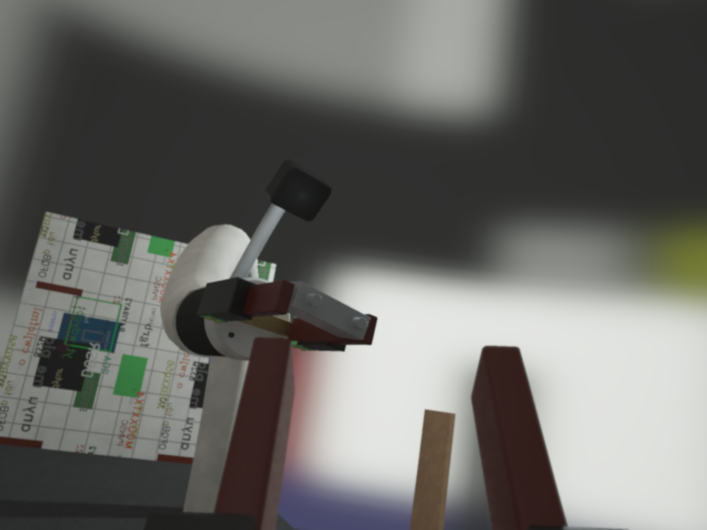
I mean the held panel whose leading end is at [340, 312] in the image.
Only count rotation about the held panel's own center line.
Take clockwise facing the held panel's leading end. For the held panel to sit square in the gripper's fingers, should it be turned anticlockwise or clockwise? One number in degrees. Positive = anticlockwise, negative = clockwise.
5

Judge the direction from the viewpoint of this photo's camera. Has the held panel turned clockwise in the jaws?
yes

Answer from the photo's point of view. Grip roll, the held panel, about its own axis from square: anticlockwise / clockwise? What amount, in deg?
clockwise, 5°
